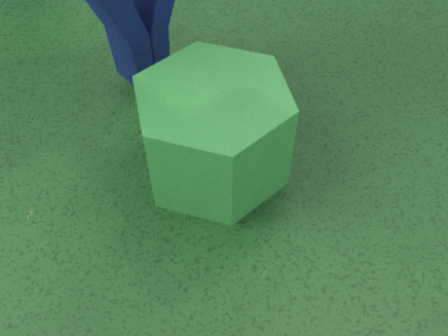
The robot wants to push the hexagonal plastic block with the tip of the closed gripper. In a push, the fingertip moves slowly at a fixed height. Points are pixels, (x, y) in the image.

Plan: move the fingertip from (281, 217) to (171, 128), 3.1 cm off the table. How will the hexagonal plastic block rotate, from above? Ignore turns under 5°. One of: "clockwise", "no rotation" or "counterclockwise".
clockwise
